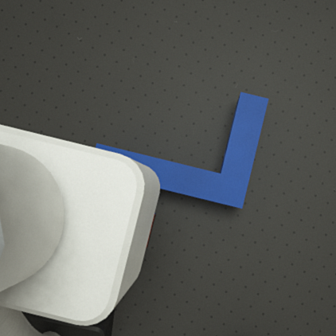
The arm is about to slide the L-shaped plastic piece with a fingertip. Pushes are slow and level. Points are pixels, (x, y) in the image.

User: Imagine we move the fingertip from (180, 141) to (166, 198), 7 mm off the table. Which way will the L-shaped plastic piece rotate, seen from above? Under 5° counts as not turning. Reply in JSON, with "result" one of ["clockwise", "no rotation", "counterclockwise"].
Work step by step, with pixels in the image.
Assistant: In the image, it goes mostly down.
The center of mass is at (196, 163).
The push's line passes left of the center of mass.
Pushing down, left of the center of mass, turns it counterclockwise.
Answer: {"result": "counterclockwise"}
